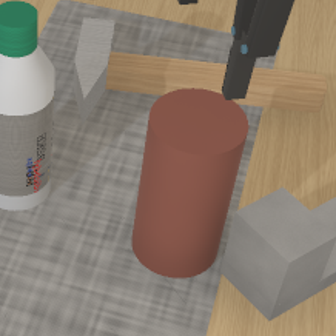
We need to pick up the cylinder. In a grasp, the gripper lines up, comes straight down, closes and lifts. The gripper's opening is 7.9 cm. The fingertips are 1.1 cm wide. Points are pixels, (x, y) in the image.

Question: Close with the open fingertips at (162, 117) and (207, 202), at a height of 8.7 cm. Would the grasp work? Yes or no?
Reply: Yes
